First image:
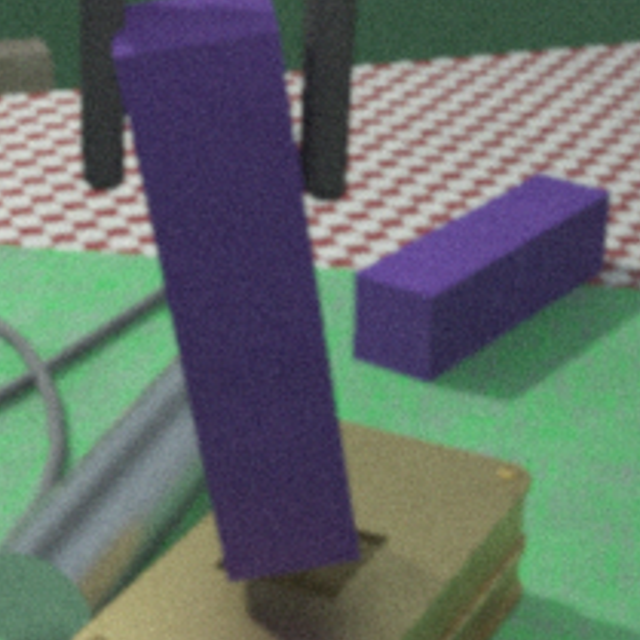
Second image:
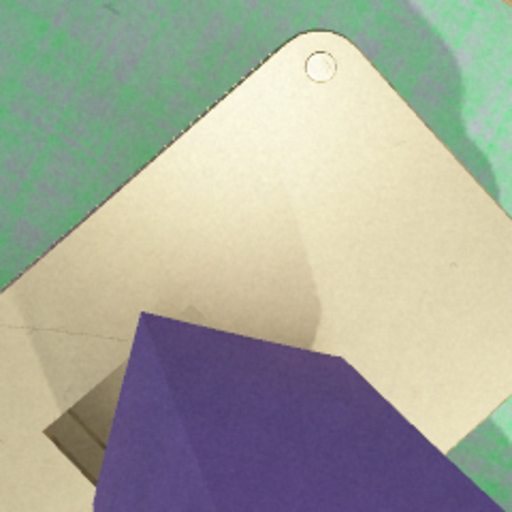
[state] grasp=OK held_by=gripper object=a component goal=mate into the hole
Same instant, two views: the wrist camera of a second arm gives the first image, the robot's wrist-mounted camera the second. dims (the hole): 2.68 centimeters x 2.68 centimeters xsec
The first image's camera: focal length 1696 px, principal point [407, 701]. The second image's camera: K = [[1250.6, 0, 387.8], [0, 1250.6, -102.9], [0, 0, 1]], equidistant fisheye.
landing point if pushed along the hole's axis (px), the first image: [288, 565]
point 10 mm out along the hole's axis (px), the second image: [183, 465]
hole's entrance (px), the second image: [186, 442]
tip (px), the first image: [288, 534]
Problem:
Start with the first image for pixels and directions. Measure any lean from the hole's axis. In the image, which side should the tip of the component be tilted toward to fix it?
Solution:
Left
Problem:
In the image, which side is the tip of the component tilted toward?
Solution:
Right
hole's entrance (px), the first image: [302, 552]
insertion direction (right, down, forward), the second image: [-0.12, 0.15, 0.98]
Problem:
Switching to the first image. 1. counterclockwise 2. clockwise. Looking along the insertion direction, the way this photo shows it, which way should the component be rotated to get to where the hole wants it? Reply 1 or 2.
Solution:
2
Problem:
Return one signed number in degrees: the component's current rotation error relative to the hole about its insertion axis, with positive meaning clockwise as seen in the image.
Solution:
-33
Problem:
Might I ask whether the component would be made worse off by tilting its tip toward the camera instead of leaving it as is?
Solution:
No
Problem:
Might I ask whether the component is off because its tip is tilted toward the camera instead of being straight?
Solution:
No
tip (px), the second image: [218, 432]
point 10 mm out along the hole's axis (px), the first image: [302, 510]
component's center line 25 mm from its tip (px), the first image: [268, 425]
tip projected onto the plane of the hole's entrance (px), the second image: [218, 417]
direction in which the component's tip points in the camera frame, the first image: [0.11, 0.77, 0.63]
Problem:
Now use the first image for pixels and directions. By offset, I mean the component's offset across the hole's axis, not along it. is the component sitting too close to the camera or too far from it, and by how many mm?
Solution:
too close to the camera, 5 mm
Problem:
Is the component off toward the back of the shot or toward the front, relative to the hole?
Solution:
Toward the front
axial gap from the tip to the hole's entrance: 7 mm
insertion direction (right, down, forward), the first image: [-0.03, 0.80, 0.61]
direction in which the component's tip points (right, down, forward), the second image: [-0.26, 0.12, 0.96]
